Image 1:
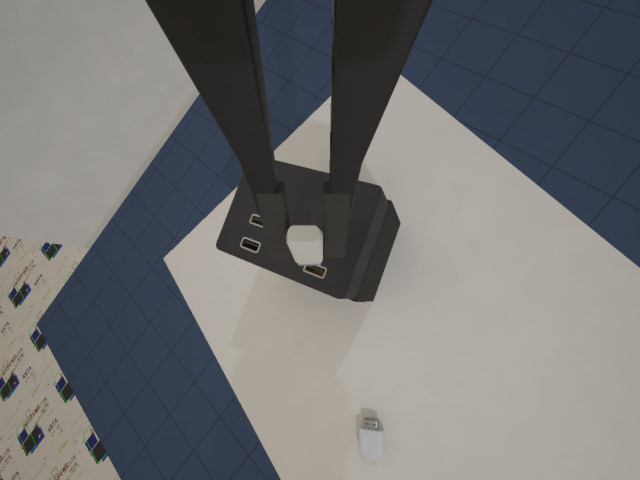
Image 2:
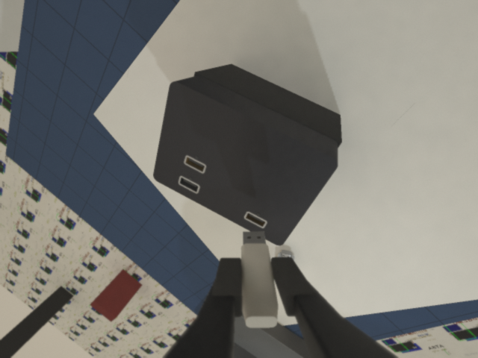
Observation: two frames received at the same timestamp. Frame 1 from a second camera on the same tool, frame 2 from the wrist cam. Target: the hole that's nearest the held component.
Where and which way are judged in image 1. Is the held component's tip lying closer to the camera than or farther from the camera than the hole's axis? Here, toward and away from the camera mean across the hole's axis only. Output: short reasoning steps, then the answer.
Image 1: tip at [309, 261], hole at [314, 269]
Image 2: tip at [253, 234], hole at [255, 219]
Let g be the gap along the axis, d the offset away from image 1's camera, and s the offset downward in image 1
s ≈ -3.7 mm
In image 1 it looks 3.7 mm out along the axis: 0.37 g + 0.93 d + 0.03 s = 3.7
In image 2 it looks 7.8 mm out along the axis: 0.65 g + 0.02 d + 0.76 s = 7.8
Solving: g = 16.4 mm, d = -2.4 mm
So: Closer
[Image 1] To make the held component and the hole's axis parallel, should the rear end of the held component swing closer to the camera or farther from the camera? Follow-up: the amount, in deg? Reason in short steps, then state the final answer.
Tip at [309, 261]
50 mm back along its center line: [304, 235]
If it were straight, that would be at [261, 246]
The difference has a component of 34.1 px closer to the camera
At about 2.33 px/mm, that's 34.1 / 2.33 = 14.6 mm
Its rear end leans asin(14.6 / 50) = 17° that way, so its tip points farther from the camera
So: Farther, 17 degrees
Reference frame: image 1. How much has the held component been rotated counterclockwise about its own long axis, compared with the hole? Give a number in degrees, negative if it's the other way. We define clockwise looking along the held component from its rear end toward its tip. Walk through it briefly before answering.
Across its tip, its midline runs from [298, 261] to [321, 261]
Matched to the hole, that would run from [299, 257] to [320, 265]
So it's rolled about 22° counterclockwise
So: 22
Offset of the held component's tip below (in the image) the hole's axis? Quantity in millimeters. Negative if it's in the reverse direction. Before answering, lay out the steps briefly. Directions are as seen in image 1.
Tip at [309, 261], hole at [314, 269]
Gap along the axis ≈ 16.4 mm
Pushed straight in, it lands at [320, 264]
Its miss has a component of 6.3 px up in the image
Scale that way ≈ 1.71 px/mm
Offset = 6.3 / 1.71 = 3.7 mm
So: -3.7
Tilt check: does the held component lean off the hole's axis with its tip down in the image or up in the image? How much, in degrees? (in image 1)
Down, 10 degrees
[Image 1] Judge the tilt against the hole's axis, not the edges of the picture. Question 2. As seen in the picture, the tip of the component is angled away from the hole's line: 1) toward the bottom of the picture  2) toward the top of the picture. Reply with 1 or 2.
1
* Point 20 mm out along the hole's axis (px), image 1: [301, 266]
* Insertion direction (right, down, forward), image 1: [0.33, 0.18, 0.93]
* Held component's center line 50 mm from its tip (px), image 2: [260, 316]
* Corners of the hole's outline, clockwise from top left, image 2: [248, 212], [265, 222], [262, 227], [245, 217]
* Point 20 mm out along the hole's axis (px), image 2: [245, 241]
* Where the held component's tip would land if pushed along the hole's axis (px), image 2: [260, 217]
